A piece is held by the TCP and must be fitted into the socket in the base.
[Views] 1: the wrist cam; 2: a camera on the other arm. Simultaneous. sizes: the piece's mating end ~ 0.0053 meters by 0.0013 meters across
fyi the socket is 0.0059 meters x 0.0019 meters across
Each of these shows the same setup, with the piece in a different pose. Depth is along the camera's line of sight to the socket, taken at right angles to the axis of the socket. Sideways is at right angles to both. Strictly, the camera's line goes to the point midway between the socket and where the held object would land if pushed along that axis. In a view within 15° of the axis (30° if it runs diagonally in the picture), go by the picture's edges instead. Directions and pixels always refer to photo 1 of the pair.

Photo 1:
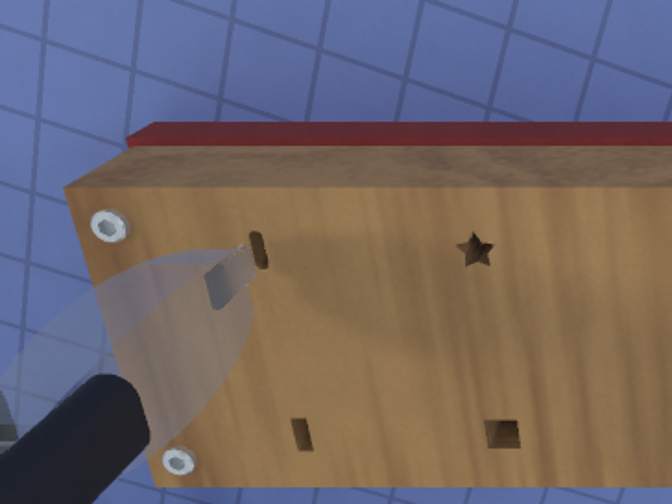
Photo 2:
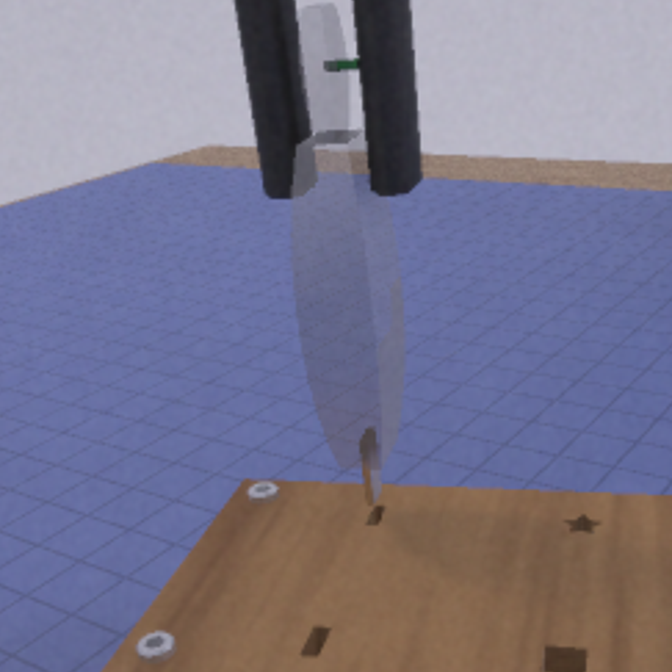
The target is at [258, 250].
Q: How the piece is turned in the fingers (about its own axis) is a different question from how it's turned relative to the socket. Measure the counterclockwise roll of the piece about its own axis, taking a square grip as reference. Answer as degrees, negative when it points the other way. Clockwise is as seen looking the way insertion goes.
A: 0.0
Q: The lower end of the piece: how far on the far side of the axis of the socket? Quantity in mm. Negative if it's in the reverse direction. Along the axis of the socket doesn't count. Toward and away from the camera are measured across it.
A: 0.0
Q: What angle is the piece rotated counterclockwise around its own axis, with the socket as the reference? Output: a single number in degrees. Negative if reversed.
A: 0.0
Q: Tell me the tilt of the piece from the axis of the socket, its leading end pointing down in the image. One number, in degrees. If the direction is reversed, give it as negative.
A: 0.0
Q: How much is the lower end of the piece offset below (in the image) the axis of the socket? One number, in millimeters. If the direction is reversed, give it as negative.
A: 0.0
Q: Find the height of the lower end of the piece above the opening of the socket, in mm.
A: 3.1

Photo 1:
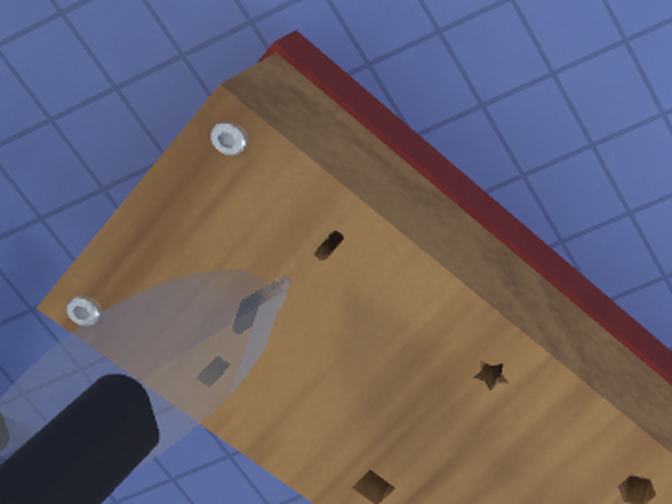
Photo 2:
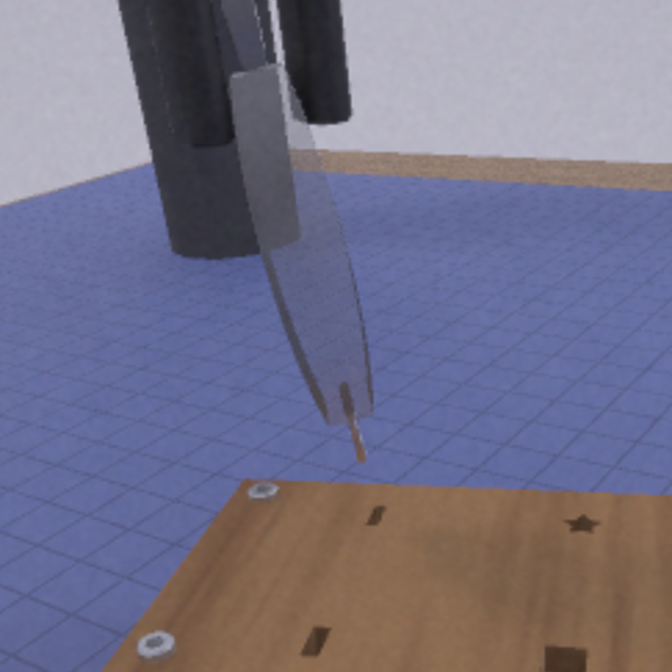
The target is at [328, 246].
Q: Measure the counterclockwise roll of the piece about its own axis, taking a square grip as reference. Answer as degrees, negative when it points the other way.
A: -26.2
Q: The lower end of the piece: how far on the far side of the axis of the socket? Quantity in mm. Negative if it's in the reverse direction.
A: 2.9
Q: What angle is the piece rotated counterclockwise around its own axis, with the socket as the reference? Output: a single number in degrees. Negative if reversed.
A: 20.0
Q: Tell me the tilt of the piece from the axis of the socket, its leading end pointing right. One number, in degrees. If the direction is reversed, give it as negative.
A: 8.1
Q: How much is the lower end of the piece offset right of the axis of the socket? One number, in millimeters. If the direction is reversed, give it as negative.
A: -0.1
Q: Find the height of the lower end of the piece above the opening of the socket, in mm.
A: 11.7

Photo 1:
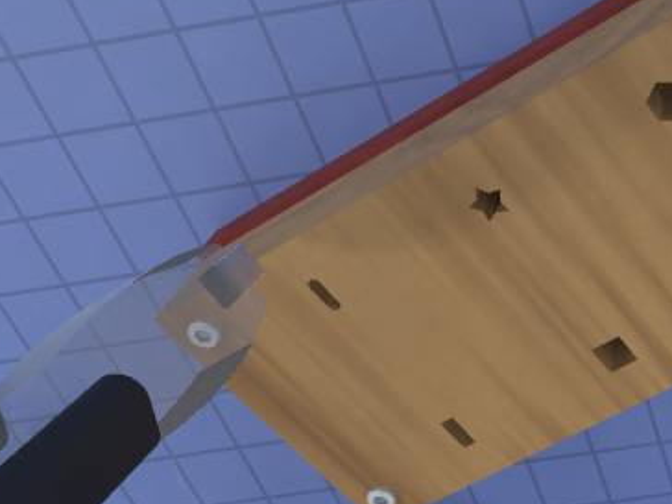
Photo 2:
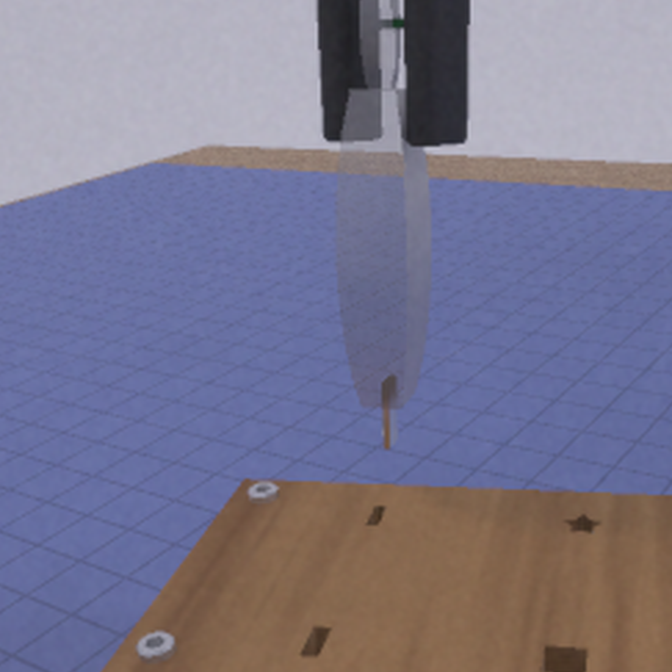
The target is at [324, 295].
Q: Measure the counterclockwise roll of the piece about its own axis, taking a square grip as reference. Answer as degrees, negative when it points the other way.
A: 28.8
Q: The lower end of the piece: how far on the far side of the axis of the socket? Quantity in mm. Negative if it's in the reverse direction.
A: -4.0
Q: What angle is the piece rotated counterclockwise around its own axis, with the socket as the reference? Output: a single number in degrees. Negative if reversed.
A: -0.9
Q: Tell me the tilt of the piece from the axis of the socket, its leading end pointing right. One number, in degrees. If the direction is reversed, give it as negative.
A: 5.5
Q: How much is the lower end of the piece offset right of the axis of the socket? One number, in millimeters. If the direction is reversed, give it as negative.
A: -10.9
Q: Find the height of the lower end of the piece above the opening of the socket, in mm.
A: 6.3

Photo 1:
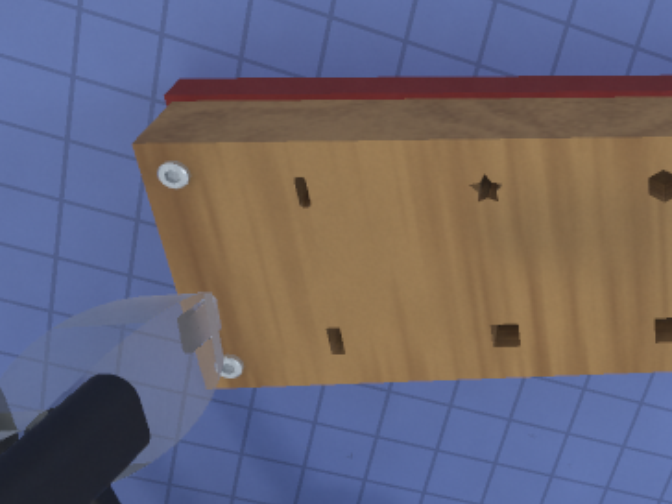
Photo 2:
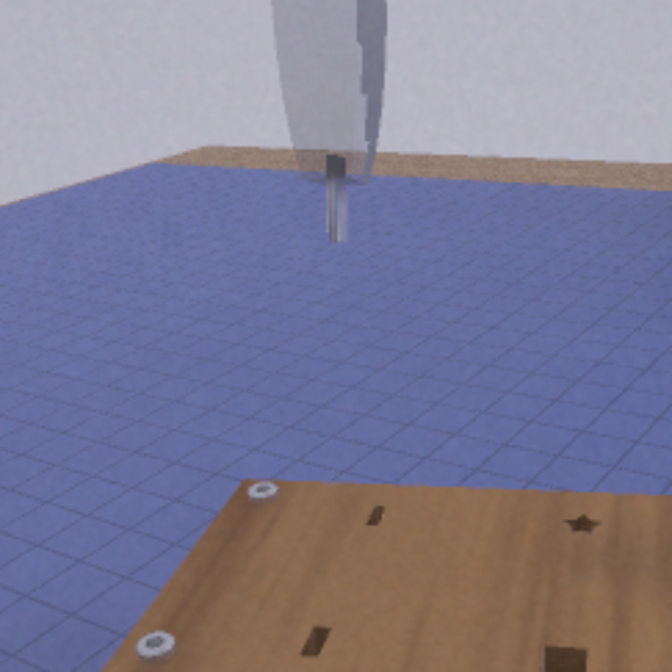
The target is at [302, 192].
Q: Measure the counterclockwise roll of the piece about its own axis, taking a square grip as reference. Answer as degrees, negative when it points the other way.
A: 1.7
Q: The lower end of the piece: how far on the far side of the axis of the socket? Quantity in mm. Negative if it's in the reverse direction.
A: -0.3
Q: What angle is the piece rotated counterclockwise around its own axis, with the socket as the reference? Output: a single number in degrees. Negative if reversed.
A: 1.8
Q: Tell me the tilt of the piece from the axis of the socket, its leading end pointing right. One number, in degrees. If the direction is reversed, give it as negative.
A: 8.9
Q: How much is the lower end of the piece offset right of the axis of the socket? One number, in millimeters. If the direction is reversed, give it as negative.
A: -1.8
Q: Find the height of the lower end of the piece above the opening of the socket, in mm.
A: 40.5

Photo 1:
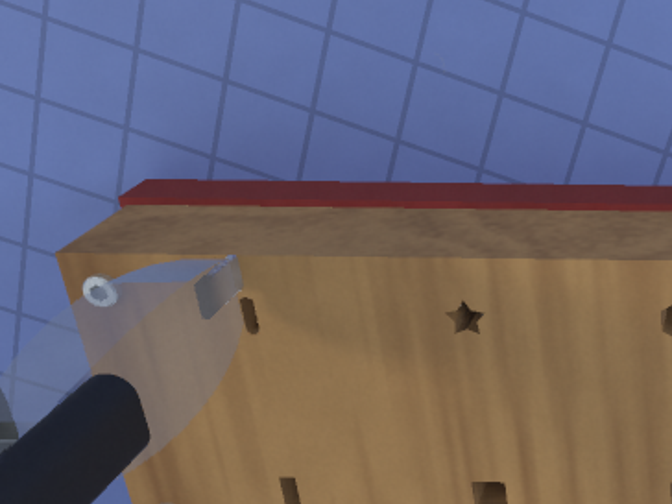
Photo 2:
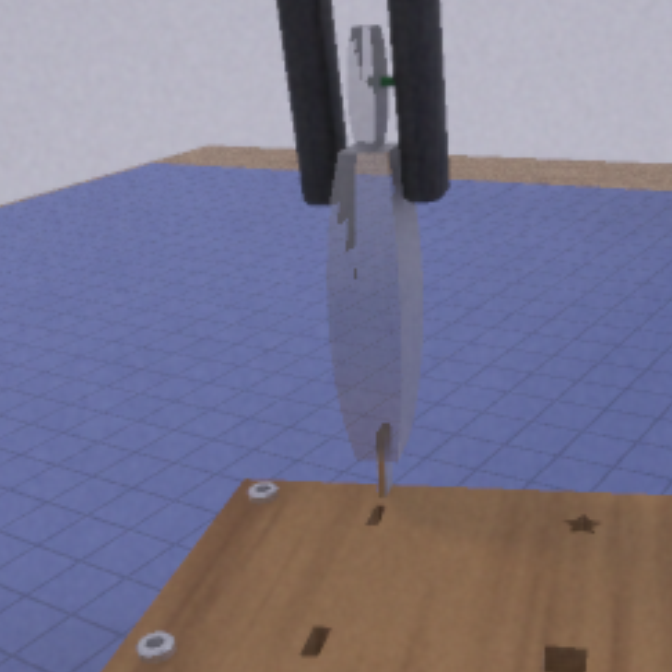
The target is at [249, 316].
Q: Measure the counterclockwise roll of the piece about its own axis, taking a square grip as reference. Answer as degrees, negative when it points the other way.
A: 0.1
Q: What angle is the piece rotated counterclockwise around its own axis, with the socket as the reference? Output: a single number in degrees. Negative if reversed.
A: 0.8
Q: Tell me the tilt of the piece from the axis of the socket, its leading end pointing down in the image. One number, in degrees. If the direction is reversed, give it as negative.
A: 0.0
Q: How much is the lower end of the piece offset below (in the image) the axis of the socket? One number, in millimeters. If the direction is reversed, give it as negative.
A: -5.6
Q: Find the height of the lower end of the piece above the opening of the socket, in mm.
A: 0.3

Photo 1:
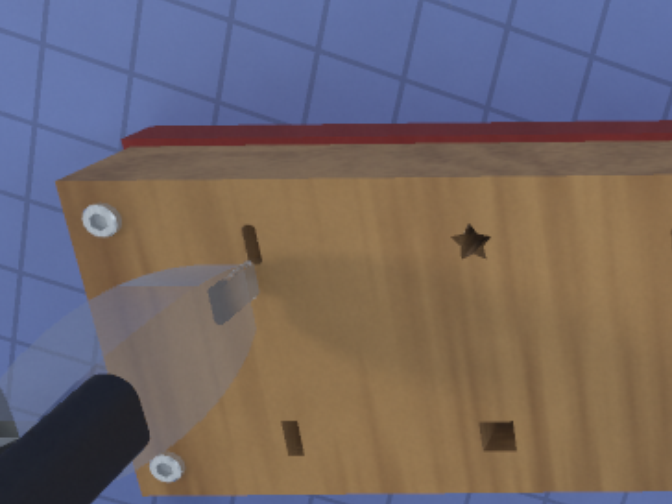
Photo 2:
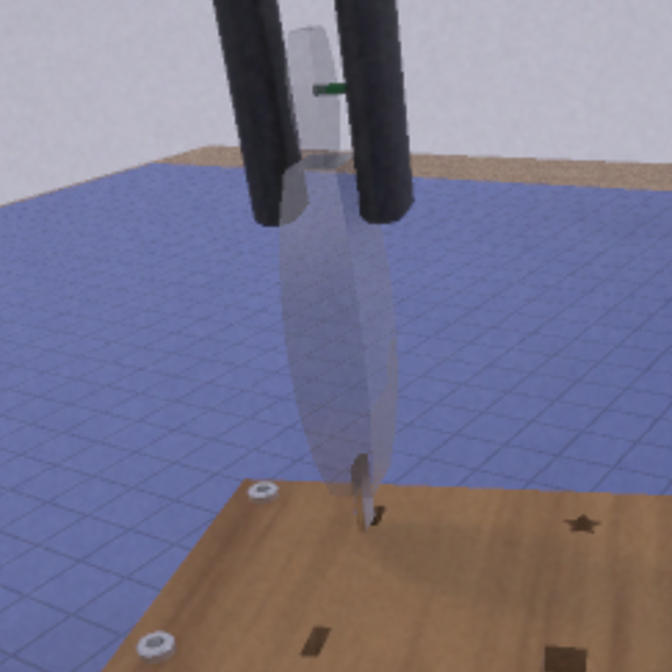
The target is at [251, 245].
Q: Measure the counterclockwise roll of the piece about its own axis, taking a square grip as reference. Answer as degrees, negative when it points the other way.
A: 0.0
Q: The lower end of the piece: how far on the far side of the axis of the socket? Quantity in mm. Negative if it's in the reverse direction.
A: 2.7
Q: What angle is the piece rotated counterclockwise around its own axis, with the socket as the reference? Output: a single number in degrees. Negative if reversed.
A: -0.6
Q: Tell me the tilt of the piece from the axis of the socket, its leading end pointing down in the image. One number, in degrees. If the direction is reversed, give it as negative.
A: 0.0
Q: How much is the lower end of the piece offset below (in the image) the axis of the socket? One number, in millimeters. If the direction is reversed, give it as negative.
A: 3.6
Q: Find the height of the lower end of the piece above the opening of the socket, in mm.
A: 1.2
